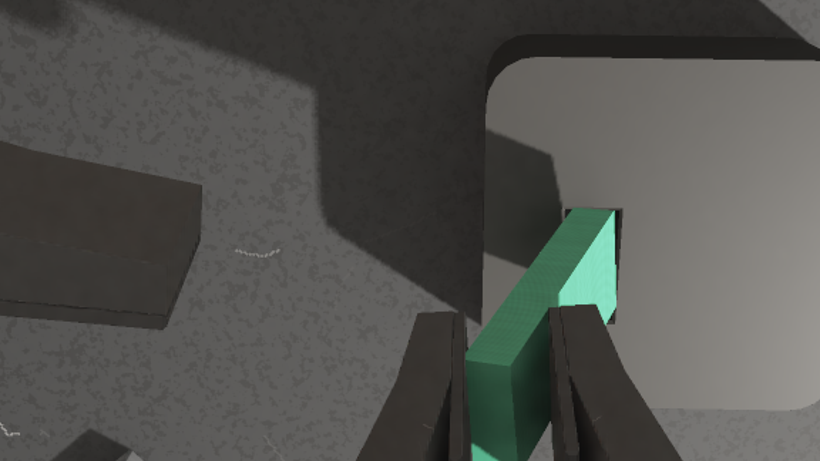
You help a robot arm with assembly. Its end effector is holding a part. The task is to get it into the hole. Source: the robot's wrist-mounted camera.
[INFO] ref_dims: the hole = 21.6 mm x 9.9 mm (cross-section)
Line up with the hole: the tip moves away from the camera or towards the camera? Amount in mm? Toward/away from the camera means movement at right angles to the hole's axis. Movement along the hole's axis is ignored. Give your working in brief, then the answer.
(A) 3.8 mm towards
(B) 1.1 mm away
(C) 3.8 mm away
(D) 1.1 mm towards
Tip at [595, 257], hole at [589, 266]
Gap along the axis ≈ 6.9 mm
Pushed straight in, it lands at [591, 246]
Its miss has a component of 19.3 px towards the camera
Scale that way ≈ 5.13 px/mm
Offset = 19.3 / 5.13 = 3.8 mm
Answer: C

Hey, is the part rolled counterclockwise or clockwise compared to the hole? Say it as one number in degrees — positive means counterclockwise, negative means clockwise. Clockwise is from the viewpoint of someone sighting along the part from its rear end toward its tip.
4

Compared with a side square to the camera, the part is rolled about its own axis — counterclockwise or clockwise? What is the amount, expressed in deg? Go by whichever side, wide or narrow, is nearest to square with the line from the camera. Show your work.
Across its tip, its midline runs from [575, 255] to [615, 259]
Square to the camera, that would run from [578, 246] to [612, 268]
So it's rolled about 31° counterclockwise
Answer: 31° counterclockwise

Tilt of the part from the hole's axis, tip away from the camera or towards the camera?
Towards

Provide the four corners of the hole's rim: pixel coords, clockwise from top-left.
[565, 209], [619, 210], [612, 321], [559, 320]

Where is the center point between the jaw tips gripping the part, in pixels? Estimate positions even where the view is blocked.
[510, 377]

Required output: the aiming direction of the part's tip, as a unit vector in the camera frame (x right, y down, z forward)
[0.38, -0.51, 0.77]

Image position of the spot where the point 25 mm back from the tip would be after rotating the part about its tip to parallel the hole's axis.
[610, 307]
